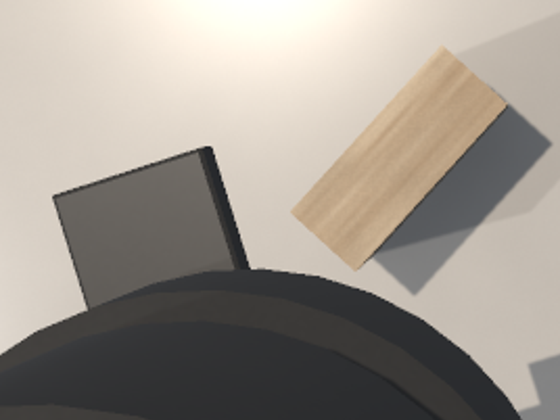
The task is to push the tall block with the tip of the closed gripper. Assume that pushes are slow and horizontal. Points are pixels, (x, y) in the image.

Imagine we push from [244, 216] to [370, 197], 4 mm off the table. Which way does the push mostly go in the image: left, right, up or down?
right

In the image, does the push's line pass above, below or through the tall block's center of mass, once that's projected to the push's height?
Below it

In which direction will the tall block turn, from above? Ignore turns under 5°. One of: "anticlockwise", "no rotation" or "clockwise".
anticlockwise
